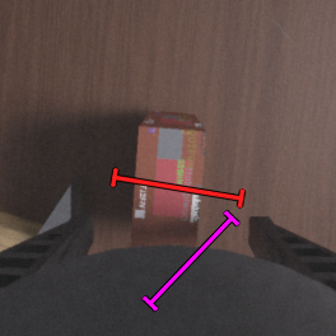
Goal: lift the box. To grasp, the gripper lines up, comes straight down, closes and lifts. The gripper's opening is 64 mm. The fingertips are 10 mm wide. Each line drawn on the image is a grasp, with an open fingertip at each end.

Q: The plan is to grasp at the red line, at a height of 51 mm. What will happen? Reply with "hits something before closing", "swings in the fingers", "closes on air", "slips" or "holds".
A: holds
